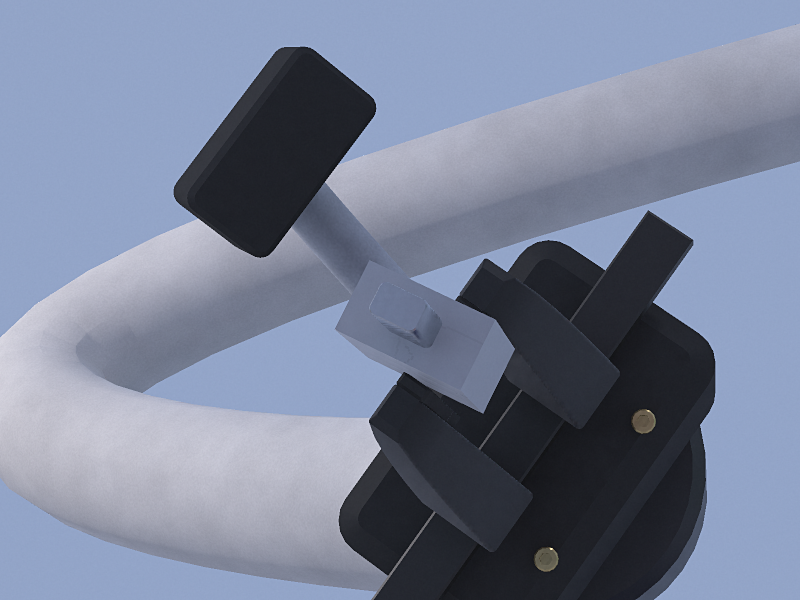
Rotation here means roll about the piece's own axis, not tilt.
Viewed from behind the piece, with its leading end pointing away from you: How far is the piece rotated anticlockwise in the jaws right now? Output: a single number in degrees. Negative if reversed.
-9
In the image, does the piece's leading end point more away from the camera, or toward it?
toward
